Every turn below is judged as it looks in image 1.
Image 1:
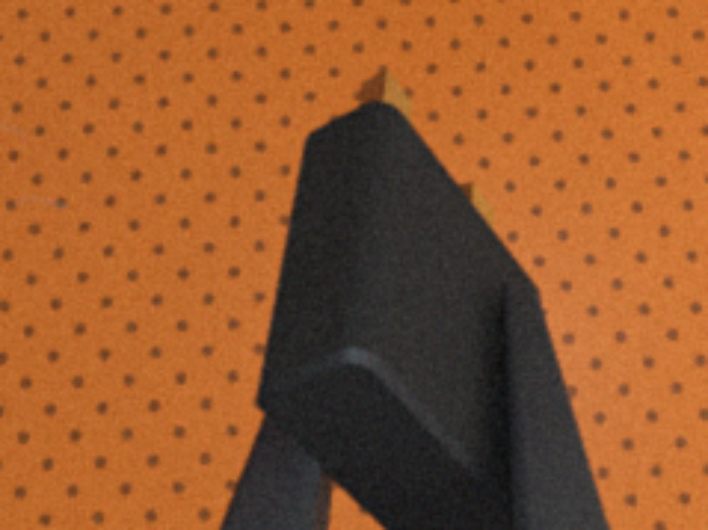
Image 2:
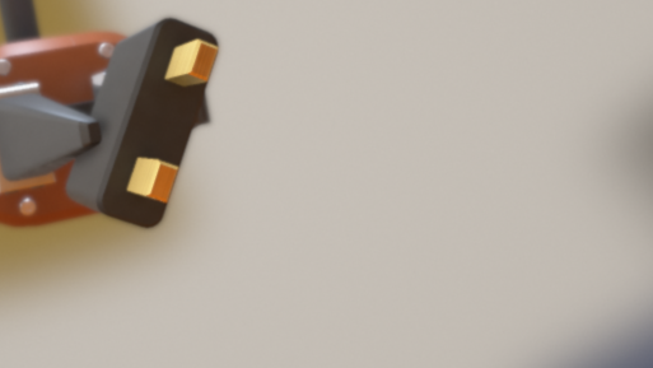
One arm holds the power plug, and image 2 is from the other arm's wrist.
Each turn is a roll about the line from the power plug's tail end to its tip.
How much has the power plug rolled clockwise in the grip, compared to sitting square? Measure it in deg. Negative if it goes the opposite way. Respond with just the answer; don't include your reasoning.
-29.7
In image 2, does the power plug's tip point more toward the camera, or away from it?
toward
